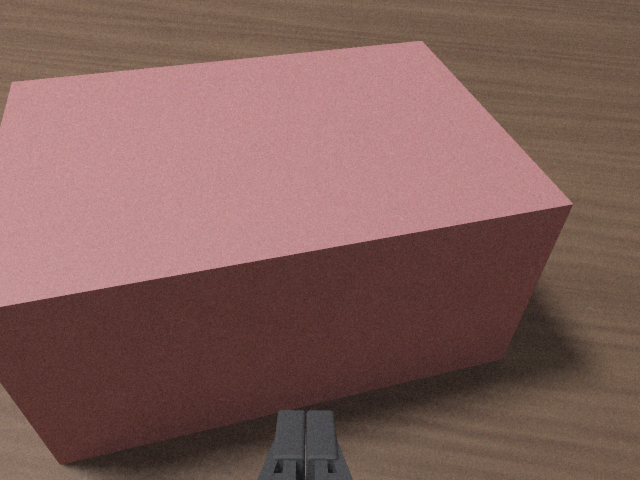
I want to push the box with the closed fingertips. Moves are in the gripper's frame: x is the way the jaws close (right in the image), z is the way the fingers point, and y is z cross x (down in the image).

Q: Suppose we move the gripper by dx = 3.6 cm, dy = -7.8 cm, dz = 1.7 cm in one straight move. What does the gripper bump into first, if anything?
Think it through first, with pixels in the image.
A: Path of the gripper's tip: (305, 423) to (447, 112)
Height above the table: 6.0 cm to 11.2 cm
Nothing is in the way.
Answer: Nothing

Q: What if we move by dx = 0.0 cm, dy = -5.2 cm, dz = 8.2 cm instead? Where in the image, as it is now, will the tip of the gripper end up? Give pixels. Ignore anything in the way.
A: (308, 197)

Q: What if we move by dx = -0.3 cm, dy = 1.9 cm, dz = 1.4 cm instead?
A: (295, 464)

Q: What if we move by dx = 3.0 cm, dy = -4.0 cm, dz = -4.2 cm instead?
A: (490, 310)

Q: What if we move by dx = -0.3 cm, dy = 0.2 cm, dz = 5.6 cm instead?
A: (297, 353)

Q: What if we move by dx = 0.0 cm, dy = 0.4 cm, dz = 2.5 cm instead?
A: (306, 396)
